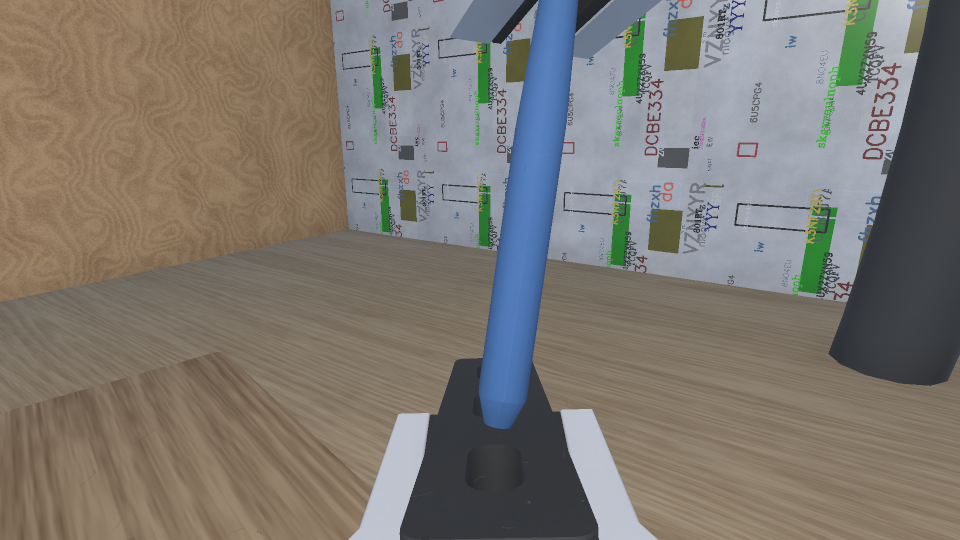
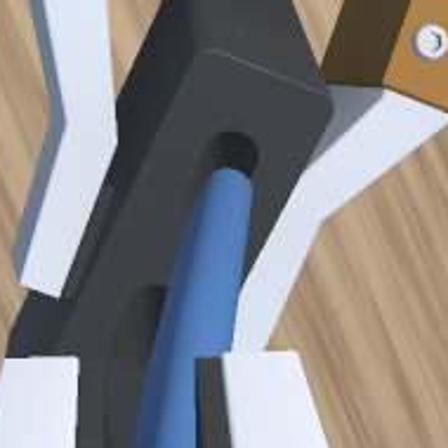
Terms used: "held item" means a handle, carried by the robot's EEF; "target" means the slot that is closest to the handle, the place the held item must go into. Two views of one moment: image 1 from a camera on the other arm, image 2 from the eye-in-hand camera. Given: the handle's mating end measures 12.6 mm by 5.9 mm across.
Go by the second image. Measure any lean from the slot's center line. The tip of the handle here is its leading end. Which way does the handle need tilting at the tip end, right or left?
Left
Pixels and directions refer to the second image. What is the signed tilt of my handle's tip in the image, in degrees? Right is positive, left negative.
8°
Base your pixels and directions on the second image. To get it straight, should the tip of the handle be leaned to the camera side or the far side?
Lean it 5° to the camera side.
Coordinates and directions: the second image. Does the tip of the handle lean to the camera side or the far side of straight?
It leans to the far side, by 5°.
